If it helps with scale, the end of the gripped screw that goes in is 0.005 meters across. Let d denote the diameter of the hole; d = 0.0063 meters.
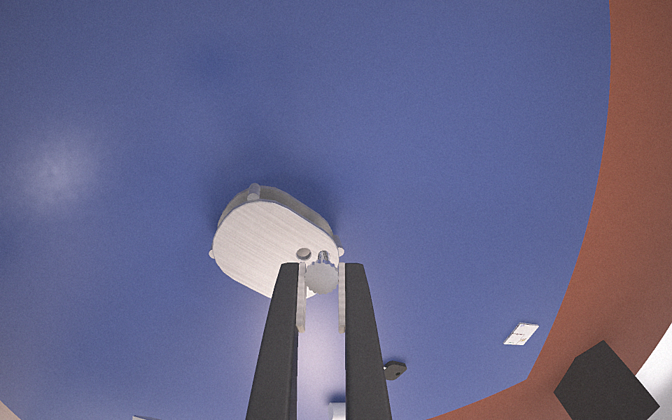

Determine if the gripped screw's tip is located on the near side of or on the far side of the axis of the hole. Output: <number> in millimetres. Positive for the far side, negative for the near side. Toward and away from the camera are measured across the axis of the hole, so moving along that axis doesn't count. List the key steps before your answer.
Tip at (324, 255), hole at (303, 254)
Gap along the axis ≈ 9.3 mm
Pushed straight in, it lands at (321, 243)
Its miss has a component of 7.2 px to the near side
Scale that way ≈ 1.91 px/mm
Offset = 7.2 / 1.91 = 3.8 mm
So: -3.8
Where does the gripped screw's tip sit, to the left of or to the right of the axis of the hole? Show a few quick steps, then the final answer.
Tip at (324, 255), hole at (303, 254)
Gap along the axis ≈ 9.3 mm
Pushed straight in, it lands at (321, 243)
Its miss has a component of 19.1 px right
Scale that way ≈ 2.28 px/mm
Offset = 19.1 / 2.28 = 8.4 mm
So: right
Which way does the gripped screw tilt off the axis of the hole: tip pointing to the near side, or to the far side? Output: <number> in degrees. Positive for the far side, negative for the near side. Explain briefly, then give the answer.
If it were straight, the gripped screw would be seen about 35° from end-on
It's seen about 19° from end-on
Its back end leans 35 - 19 = 16° to the near side, so its tip points to the far side
So: 16
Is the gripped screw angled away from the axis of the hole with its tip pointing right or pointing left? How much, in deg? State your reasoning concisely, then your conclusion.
Tip at (324, 255)
20 mm back along its center line: (322, 274)
If it were straight, that would be at (331, 286)
The difference has a component of 7.4 px left
At about 2.81 px/mm, that's 7.4 / 2.81 = 2.6 mm
Its back end leans asin(2.6 / 20) = 7° that way, so its tip points right
So: right, 7 deg
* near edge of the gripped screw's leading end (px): (323, 250)
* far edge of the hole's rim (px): (305, 260)
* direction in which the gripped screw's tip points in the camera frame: [0.00, -0.19, 0.98]
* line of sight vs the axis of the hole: 34 deg
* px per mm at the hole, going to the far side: 1.9
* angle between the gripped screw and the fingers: 42 deg
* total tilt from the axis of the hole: 18 deg
